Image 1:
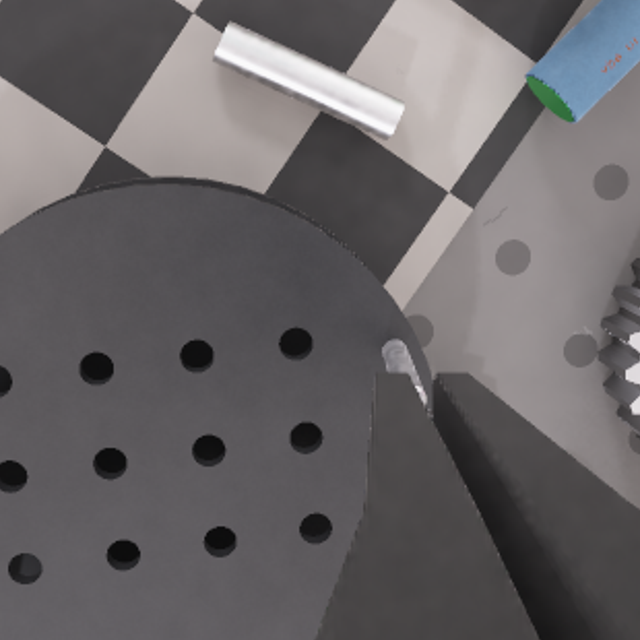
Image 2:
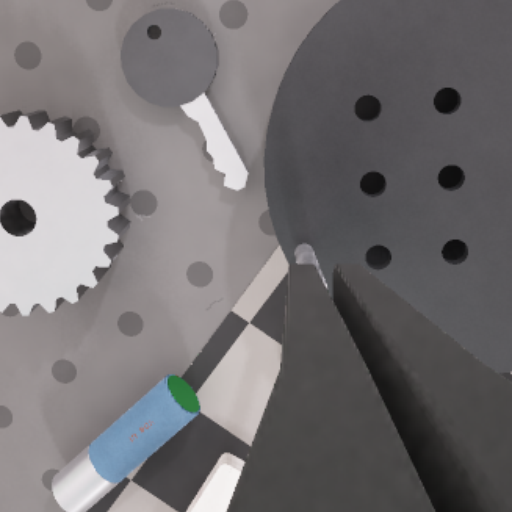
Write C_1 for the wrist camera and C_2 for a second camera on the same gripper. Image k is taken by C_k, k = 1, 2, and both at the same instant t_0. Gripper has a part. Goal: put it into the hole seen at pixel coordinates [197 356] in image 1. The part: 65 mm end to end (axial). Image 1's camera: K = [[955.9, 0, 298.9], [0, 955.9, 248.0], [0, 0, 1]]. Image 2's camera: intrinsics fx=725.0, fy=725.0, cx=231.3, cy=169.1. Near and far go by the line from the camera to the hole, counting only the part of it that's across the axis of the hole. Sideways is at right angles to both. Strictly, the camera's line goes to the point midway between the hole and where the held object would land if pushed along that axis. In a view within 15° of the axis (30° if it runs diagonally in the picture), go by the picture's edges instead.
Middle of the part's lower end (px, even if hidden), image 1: (394, 350)
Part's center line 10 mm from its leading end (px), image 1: (399, 365)
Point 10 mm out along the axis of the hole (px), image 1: (196, 371)
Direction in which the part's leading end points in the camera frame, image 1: [0.00, -0.17, 0.98]
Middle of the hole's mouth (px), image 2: (455, 251)
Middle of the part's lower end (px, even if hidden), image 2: (303, 252)
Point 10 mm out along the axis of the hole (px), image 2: (463, 264)
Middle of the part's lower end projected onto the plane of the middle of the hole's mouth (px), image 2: (303, 250)
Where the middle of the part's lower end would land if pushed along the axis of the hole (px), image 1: (393, 348)
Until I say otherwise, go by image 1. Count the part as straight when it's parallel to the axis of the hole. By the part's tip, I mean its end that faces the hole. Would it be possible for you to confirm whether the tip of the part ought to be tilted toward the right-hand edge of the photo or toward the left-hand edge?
It ought to be tilted toward the left-hand edge.
